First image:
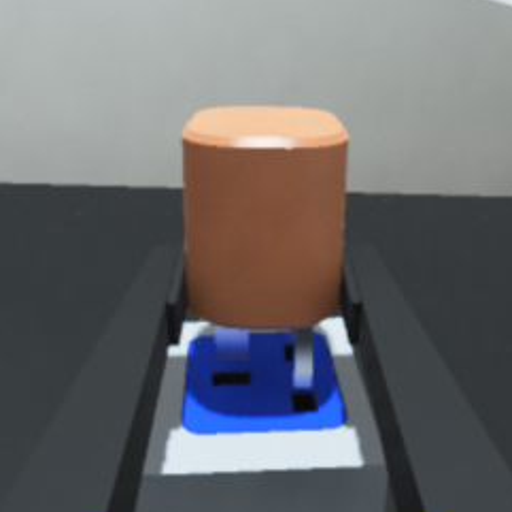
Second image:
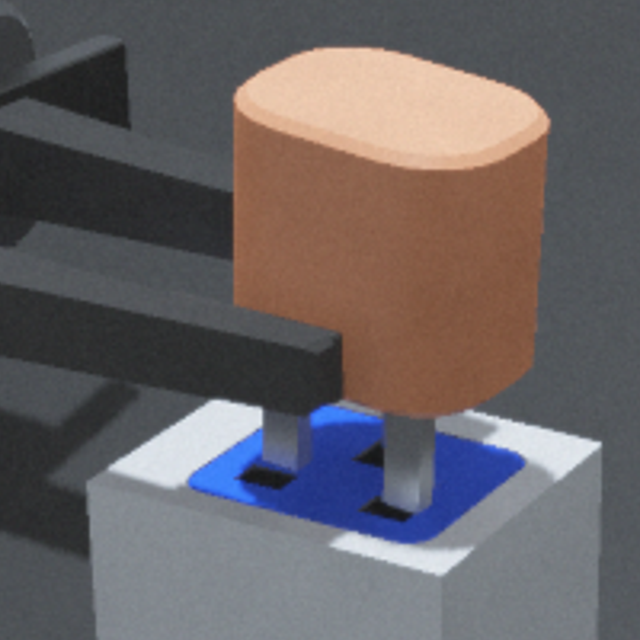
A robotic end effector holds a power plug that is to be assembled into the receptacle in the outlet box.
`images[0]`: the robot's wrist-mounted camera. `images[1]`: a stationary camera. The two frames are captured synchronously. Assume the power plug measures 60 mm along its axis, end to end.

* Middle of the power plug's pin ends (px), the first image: (262, 358)
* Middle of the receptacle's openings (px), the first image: (261, 377)
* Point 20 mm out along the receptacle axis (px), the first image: (260, 306)
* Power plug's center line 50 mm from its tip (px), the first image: (264, 164)
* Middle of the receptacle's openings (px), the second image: (358, 470)
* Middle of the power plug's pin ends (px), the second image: (380, 461)
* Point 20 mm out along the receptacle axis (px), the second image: (357, 352)
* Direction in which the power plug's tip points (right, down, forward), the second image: [-0.12, 0.83, 0.54]
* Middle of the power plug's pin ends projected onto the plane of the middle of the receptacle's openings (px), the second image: (380, 477)
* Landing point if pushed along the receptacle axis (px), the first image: (262, 367)

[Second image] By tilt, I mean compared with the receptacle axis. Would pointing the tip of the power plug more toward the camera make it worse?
No

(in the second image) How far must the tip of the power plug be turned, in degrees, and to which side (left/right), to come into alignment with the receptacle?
2 degrees, right

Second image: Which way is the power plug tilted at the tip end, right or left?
Left

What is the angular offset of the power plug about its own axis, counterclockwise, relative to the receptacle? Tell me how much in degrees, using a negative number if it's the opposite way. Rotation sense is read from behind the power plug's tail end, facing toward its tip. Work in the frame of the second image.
-3

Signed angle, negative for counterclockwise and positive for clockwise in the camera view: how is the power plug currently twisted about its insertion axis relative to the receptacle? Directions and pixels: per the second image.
3°

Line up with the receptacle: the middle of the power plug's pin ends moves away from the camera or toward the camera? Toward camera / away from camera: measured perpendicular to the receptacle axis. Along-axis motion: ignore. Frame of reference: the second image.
Away

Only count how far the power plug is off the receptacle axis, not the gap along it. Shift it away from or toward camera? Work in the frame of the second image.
Away
